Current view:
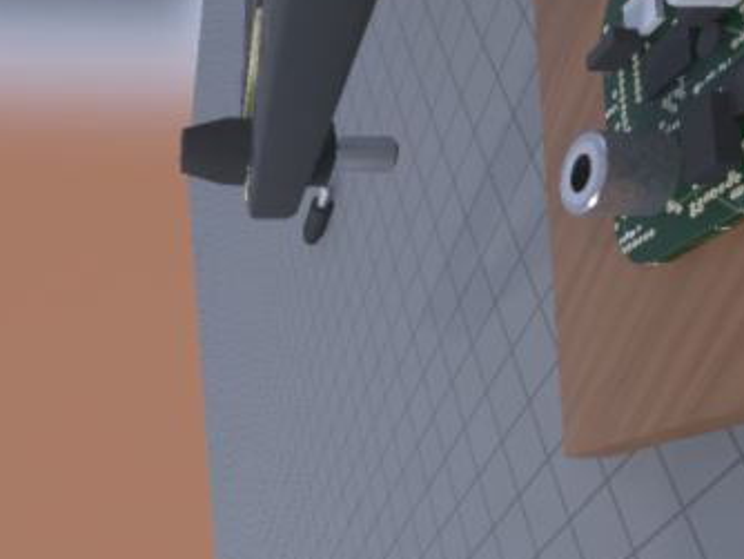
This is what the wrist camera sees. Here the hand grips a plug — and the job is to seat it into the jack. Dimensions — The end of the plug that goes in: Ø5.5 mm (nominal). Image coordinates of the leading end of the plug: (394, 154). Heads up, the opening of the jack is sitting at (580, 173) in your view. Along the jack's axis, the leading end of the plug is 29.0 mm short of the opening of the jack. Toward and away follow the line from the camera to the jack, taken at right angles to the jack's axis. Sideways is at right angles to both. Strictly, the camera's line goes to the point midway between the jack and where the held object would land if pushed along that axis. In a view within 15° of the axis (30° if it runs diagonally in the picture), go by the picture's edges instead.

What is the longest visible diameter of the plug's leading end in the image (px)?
25 px

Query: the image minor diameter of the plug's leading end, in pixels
7 px

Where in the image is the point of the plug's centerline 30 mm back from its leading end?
(210, 151)

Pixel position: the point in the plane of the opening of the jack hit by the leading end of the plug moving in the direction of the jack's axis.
(570, 157)

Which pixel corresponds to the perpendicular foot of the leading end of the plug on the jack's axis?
(401, 170)

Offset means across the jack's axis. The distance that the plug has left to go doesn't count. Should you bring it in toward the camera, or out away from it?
In toward the camera

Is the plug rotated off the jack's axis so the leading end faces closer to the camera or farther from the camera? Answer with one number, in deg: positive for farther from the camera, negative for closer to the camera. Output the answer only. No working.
0.0

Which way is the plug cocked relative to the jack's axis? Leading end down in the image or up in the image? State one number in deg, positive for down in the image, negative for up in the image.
0.0
